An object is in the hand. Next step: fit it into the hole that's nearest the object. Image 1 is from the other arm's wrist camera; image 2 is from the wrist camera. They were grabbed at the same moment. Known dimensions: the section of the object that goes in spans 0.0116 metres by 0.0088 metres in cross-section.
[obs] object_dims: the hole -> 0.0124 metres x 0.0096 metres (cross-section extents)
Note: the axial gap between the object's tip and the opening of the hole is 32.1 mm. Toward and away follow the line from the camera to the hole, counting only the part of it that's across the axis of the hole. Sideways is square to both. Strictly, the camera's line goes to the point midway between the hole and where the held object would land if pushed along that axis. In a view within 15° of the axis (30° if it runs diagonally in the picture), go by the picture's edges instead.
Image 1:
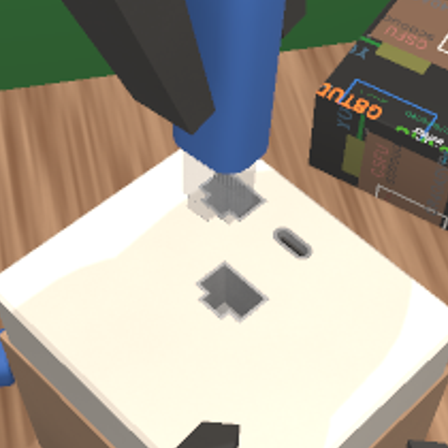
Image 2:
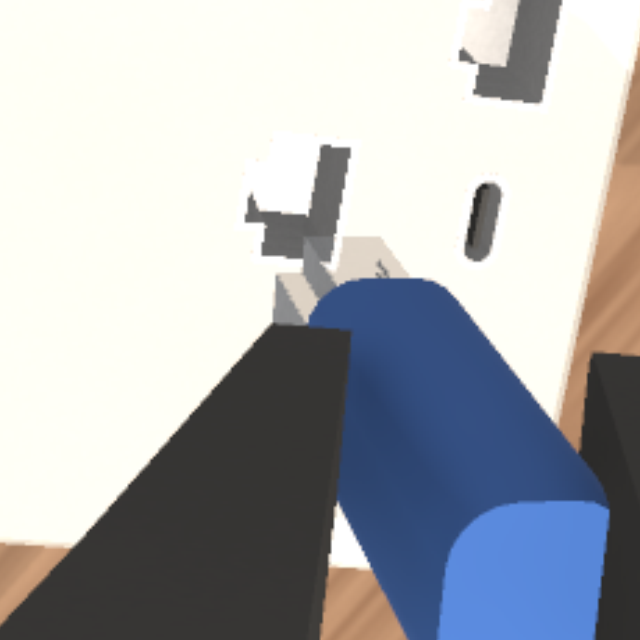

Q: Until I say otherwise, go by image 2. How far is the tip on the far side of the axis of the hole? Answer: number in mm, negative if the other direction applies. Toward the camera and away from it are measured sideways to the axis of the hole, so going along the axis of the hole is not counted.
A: -2.8
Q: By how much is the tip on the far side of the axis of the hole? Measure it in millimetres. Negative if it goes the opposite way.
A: -2.8
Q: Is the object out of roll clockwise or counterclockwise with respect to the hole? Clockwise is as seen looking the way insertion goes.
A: Counterclockwise
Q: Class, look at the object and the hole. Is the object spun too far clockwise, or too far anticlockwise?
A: anticlockwise
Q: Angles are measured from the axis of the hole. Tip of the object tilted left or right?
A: Left
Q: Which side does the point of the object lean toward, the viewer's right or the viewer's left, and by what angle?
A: The viewer's left, 3°
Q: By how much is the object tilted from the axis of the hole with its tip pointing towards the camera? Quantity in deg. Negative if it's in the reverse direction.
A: 2
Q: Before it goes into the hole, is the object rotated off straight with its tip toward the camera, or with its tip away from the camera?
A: It's rotated with its tip toward the camera.
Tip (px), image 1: (216, 199)
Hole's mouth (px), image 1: (232, 291)
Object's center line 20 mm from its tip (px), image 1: (221, 121)
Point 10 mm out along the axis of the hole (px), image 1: (232, 264)
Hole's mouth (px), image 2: (305, 201)
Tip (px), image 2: (335, 298)
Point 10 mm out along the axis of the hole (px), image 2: (321, 234)
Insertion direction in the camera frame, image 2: [-0.20, -0.25, 0.95]
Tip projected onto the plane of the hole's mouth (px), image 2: (283, 183)
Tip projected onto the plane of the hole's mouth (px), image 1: (217, 293)
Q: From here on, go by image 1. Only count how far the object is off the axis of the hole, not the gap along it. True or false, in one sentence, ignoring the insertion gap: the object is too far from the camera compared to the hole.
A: False, it is not too far from the camera.
